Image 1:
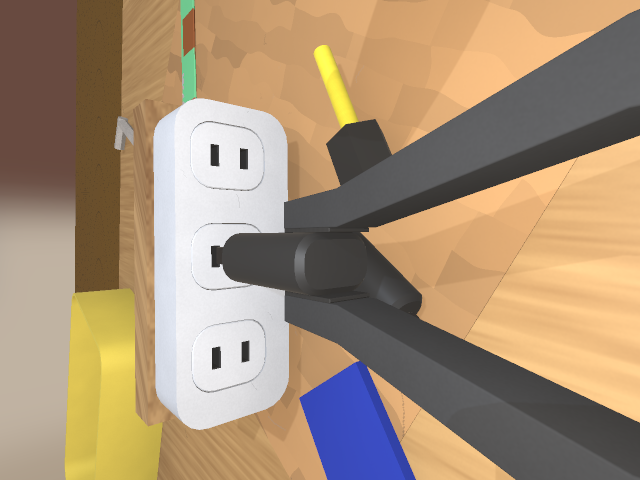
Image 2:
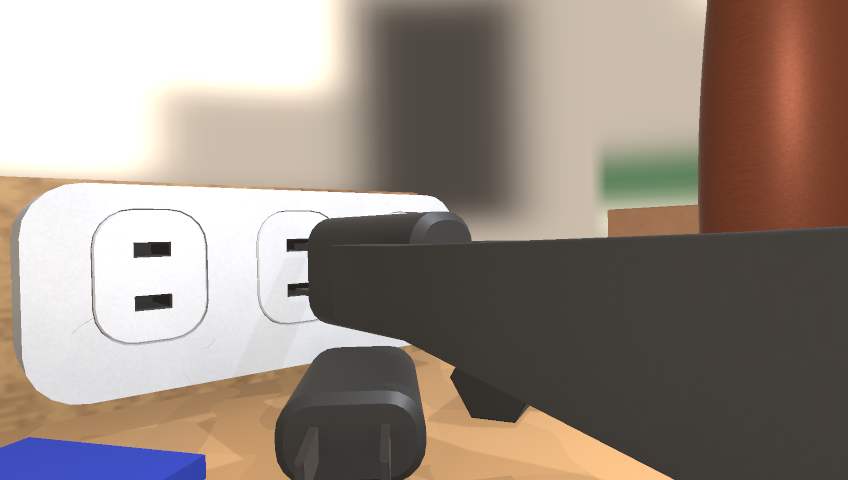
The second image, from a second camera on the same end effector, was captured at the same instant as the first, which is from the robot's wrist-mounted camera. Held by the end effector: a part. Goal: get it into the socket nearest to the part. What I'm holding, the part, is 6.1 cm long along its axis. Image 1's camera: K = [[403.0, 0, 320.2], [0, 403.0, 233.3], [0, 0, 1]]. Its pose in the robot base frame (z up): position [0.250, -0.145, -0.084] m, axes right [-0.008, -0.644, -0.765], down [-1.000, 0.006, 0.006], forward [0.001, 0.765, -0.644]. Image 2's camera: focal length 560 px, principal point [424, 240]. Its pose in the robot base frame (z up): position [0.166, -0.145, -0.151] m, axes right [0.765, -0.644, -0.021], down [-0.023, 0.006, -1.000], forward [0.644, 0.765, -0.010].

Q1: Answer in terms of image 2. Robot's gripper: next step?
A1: Move the part 0.6 mm closer to the camera. Then guide it straight in.
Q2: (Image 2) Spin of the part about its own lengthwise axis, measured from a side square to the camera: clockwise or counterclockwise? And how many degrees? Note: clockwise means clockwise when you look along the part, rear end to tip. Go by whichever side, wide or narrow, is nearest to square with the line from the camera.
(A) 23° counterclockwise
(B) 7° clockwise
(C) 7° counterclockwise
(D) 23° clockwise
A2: C
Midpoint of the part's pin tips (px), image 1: [232, 254]
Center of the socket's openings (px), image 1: [230, 255]
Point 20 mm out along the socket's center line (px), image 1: [256, 257]
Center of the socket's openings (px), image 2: [300, 267]
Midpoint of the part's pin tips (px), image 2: [304, 268]
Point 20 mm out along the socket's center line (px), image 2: [337, 269]
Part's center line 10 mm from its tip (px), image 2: [321, 269]
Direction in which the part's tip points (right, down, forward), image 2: [-0.64, 0.00, 0.77]
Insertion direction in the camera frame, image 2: [-0.64, 0.01, 0.77]
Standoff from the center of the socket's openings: 1.3 mm
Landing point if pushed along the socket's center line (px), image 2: [302, 268]
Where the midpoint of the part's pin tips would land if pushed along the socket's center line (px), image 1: [231, 254]
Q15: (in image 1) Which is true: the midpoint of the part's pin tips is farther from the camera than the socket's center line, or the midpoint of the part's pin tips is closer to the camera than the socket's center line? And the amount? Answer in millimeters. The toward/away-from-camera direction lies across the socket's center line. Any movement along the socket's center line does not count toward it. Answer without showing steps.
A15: Farther, 0.2 mm
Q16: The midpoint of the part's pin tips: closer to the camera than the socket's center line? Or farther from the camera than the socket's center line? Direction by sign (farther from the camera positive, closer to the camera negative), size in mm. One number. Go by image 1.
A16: 0.2
